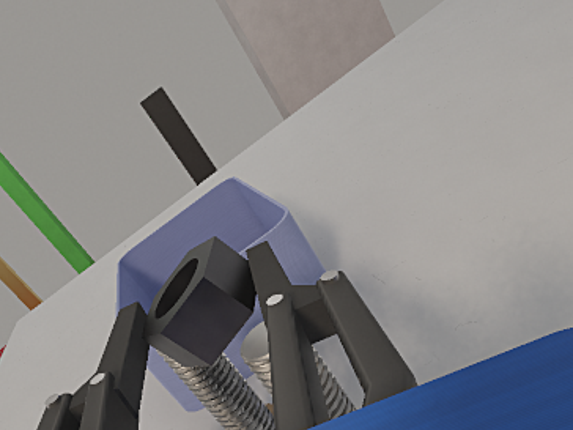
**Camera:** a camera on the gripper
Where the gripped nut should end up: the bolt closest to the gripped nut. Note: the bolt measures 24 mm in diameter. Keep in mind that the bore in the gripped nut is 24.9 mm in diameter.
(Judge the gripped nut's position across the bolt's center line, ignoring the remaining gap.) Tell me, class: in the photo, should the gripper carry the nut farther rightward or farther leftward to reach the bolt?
It should carry it farther rightward.
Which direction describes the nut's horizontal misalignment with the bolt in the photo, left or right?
Left
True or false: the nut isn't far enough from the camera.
False
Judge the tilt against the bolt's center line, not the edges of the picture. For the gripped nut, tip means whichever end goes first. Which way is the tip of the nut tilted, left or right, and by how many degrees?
Right, 17 degrees
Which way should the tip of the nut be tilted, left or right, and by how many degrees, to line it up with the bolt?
Left, 17 degrees
